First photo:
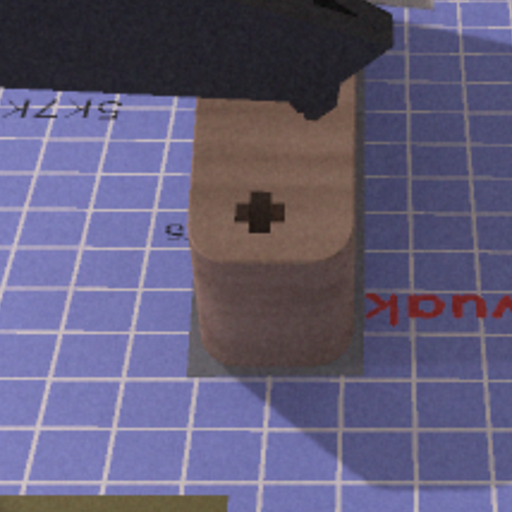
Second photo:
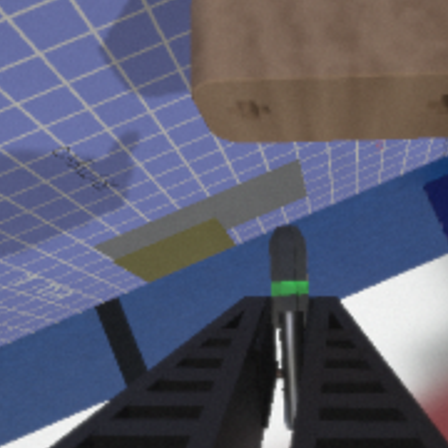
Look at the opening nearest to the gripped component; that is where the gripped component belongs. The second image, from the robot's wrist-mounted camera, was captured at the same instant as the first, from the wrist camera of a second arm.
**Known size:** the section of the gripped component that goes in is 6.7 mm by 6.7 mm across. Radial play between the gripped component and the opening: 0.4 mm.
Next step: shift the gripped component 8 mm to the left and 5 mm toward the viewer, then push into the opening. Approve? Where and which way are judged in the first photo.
Not yet. Swing the gripped component's back end 7° to the left, pivoting on its leading end. Then make that move, and guide it straight in.
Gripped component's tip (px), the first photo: (311, 110)
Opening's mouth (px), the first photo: (260, 212)
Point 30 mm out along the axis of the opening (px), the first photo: (252, 95)
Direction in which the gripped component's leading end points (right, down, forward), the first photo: [-0.18, 0.61, 0.77]
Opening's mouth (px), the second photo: (248, 111)
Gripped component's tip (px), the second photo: (286, 226)
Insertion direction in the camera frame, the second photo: [-0.02, -1.00, 0.09]
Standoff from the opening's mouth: 19 mm
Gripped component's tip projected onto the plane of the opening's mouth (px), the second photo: (285, 129)
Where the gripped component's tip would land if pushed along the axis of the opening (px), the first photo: (312, 181)
